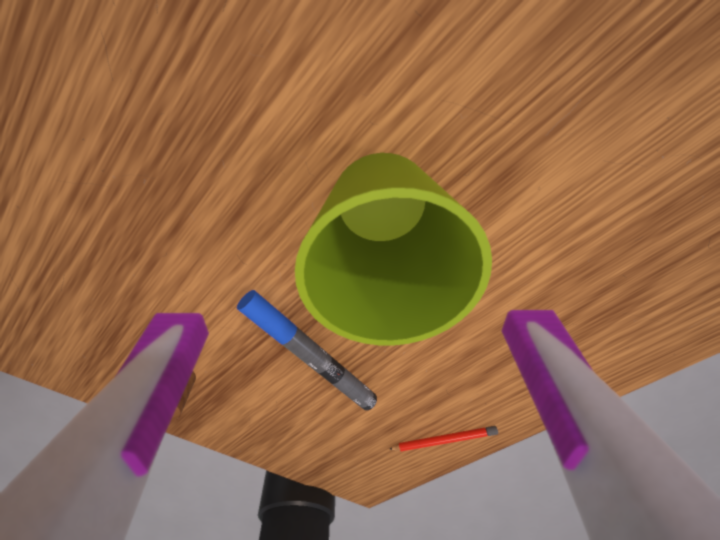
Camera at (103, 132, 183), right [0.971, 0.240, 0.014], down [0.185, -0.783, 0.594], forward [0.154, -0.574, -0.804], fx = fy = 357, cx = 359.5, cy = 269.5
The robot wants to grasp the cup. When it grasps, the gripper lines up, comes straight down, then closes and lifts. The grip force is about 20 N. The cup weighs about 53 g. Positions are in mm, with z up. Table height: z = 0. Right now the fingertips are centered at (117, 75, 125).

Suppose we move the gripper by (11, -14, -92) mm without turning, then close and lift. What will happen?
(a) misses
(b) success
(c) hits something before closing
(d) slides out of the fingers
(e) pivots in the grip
c
